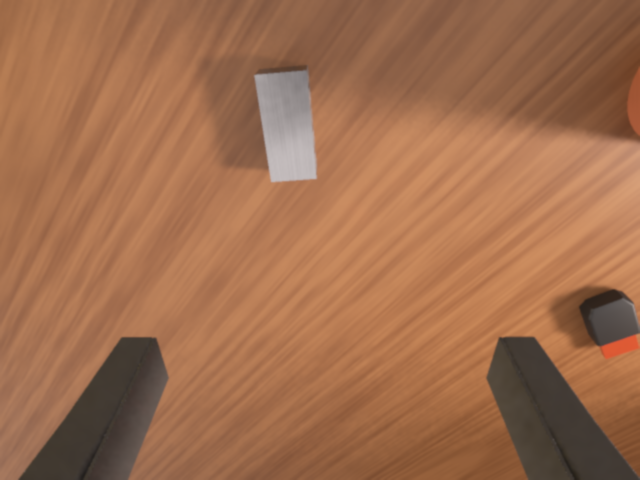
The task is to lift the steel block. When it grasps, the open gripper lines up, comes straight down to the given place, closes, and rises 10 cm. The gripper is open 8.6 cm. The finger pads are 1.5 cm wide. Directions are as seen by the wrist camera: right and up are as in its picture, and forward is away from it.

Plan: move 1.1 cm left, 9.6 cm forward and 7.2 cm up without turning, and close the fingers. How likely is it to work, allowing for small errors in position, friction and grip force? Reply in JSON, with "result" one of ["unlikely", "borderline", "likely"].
{"result": "likely"}

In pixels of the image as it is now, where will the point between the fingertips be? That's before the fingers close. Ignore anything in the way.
(301, 157)

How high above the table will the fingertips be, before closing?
0.8 cm

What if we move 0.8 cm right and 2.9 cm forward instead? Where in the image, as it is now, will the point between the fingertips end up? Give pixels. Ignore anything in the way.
(350, 332)

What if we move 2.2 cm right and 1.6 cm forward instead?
(397, 342)

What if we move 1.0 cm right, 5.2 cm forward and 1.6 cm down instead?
(349, 360)

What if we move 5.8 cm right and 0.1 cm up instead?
(548, 354)

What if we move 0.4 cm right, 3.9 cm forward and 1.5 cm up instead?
(335, 283)

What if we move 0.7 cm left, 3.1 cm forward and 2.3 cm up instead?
(304, 261)

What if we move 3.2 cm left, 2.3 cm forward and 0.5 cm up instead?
(223, 322)
